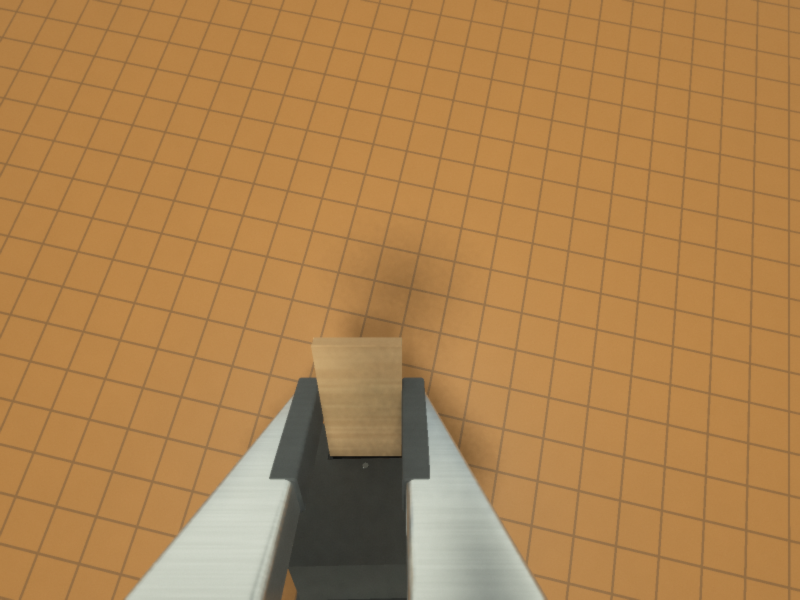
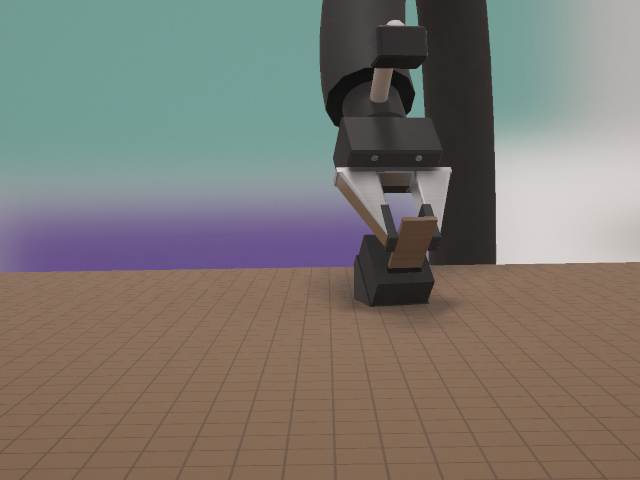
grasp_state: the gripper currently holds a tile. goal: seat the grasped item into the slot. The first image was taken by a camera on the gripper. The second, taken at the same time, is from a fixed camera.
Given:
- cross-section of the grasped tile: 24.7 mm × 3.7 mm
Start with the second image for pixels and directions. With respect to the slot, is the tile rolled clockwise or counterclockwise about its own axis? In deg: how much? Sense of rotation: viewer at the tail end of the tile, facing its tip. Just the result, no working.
clockwise, 1 deg

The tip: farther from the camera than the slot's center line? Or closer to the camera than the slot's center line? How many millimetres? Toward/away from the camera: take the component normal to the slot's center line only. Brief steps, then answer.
The second image: tip at (404, 266), slot at (404, 269)
The first image: tip at (366, 451), slot at (366, 451)
Let g be the gap along the axis, d the offset away from the second image's camera, and s the offset to the right in the second image
s ≈ -0.9 mm
In the second image it looks 2.6 mm out along the axis: 0.68 g + 0.73 d = 2.6
In the first image it looks -0.2 mm out along the axis: 0.57 g - 0.68 d + 0.47 s = -0.2
Solving: g = 2.2 mm, d = 1.5 mm
=> farther, 1.5 mm
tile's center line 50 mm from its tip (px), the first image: (357, 342)
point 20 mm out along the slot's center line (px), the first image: (363, 414)
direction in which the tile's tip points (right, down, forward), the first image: [0.00, 0.83, 0.56]
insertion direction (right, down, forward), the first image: [0.00, 0.83, 0.56]
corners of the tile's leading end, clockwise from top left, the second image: (387, 264), (420, 263), (421, 267), (388, 268)
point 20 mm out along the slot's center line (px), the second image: (410, 251)
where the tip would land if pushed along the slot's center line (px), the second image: (403, 268)
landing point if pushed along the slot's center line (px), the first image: (366, 455)
